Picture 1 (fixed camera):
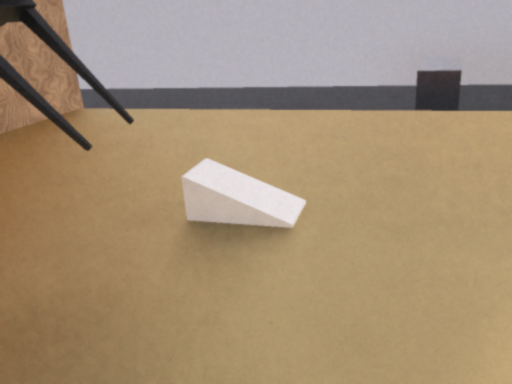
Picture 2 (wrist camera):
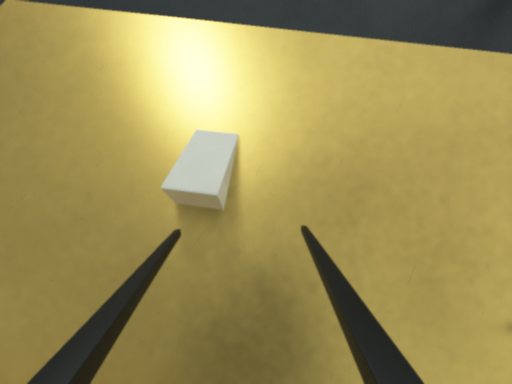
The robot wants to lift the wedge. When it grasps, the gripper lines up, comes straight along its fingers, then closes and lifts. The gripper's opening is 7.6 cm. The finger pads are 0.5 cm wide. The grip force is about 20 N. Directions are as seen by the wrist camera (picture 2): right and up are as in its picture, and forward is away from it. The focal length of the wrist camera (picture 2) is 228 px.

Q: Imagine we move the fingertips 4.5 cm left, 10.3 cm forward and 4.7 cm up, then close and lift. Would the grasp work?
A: Yes.

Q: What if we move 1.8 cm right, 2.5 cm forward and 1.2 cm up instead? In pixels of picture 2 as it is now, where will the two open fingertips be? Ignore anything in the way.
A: (215, 210) and (318, 207)

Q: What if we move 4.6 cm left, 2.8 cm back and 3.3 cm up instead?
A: (72, 176) and (222, 172)
